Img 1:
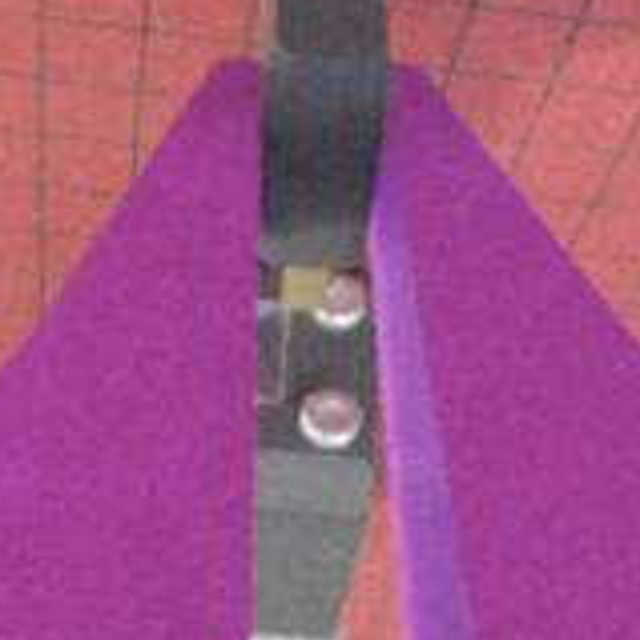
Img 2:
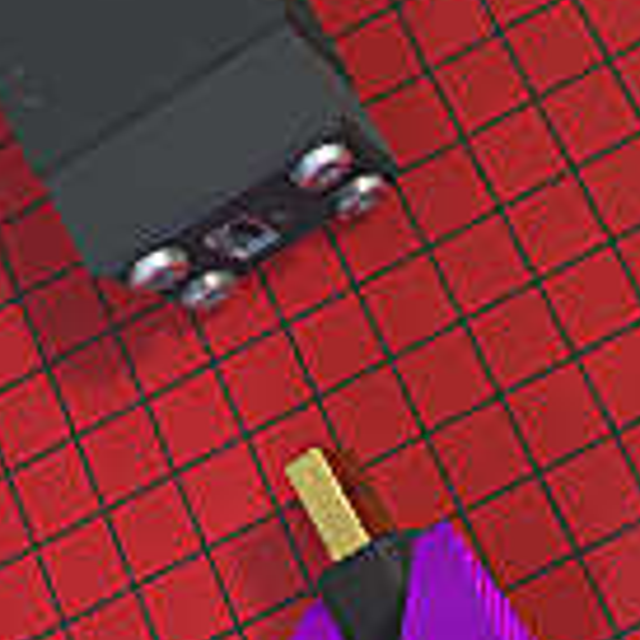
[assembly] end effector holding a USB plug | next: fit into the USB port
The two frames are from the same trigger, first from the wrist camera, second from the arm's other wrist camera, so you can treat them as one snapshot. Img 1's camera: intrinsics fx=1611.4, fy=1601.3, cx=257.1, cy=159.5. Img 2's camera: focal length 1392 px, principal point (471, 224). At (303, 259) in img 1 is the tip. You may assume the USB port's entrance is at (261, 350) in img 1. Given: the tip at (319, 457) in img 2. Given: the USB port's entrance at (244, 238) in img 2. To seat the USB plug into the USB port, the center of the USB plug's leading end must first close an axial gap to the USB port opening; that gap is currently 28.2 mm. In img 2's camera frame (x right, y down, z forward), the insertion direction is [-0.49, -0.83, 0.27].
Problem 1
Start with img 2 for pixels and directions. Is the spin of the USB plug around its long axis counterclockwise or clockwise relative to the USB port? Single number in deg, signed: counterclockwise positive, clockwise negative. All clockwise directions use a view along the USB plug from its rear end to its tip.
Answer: 3
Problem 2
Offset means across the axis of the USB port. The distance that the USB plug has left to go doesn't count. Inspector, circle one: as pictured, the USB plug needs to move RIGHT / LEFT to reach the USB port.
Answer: Right
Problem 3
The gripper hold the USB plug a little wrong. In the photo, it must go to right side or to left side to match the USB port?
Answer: Right side
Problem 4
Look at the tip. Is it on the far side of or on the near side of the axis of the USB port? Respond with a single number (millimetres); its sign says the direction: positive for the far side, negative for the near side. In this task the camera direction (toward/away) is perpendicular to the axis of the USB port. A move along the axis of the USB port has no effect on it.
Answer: -3.3
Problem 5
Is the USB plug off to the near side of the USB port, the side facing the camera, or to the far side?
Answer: near
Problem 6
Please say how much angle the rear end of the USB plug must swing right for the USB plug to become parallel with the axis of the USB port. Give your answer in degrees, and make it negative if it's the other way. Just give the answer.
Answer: -1
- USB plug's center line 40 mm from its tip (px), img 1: (328, 11)
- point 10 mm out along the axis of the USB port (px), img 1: (265, 308)
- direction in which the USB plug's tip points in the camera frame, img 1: [-0.03, 0.55, 0.83]
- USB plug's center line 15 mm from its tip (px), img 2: (384, 576)
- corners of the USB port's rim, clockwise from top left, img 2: (205, 239), (242, 216), (279, 236), (245, 258)
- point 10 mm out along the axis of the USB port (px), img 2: (282, 308)
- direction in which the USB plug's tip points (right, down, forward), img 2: [-0.50, -0.81, 0.29]
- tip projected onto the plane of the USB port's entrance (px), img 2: (207, 246)
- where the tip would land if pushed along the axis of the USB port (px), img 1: (286, 384)
